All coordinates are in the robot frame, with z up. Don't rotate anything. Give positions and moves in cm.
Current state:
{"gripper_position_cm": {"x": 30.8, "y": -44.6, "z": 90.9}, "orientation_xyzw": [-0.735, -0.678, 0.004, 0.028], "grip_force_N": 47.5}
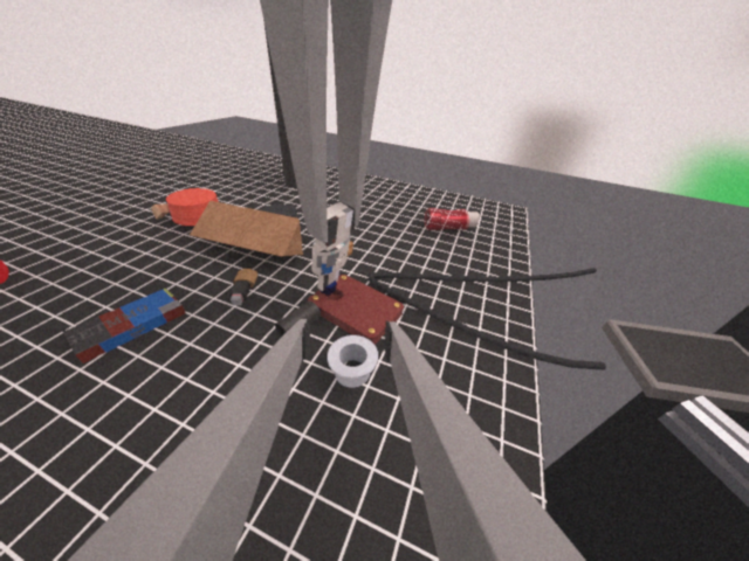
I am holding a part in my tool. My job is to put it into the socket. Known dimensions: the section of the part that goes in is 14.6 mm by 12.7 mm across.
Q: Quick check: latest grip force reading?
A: 47.5 N
